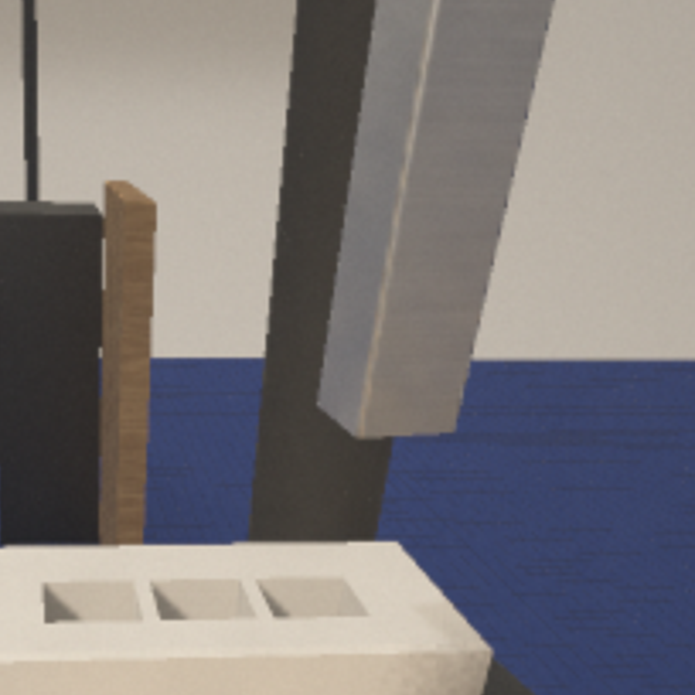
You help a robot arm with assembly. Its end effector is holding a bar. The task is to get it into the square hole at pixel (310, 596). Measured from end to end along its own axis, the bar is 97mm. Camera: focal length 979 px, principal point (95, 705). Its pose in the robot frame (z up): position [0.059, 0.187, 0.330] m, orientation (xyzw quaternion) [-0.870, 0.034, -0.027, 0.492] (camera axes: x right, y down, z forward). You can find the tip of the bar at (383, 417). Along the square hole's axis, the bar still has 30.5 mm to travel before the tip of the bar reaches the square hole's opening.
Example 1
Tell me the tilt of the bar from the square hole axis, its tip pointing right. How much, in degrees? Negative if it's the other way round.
-1
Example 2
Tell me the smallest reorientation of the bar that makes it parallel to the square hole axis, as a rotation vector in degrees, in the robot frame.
[-4, 0, 0]
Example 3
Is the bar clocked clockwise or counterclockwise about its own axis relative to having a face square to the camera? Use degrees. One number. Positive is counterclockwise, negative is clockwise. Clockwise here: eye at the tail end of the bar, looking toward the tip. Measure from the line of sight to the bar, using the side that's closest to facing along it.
29
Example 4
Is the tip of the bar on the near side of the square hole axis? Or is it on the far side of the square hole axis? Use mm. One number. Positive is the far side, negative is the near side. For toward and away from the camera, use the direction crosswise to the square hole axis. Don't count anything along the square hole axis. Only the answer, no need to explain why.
-3.3
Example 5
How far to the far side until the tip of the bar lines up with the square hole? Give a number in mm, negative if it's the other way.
3.3
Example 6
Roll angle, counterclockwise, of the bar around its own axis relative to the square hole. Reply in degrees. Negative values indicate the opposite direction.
8
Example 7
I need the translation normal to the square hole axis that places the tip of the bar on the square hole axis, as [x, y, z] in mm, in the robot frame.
[-5.4, 5.5, 0.0]
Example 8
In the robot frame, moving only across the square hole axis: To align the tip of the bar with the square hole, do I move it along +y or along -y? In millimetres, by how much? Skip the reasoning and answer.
5.5 mm +y
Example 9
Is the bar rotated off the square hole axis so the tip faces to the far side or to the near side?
Far side
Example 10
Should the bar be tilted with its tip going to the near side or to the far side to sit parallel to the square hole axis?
Near side
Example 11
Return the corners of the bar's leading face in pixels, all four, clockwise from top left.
(314, 403), (408, 398), (457, 432), (357, 438)
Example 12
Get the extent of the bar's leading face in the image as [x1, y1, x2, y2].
[314, 398, 457, 438]
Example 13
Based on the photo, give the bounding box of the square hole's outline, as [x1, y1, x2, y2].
[254, 577, 370, 618]
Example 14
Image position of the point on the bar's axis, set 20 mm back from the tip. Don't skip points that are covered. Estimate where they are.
(412, 267)
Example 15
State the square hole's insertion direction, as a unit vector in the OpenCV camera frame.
[-0.01, 0.86, 0.51]
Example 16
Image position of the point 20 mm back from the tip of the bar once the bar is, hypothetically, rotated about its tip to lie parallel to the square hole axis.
(408, 265)
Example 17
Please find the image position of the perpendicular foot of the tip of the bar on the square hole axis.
(335, 408)
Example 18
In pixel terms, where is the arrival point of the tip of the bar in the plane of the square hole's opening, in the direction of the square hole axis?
(352, 610)
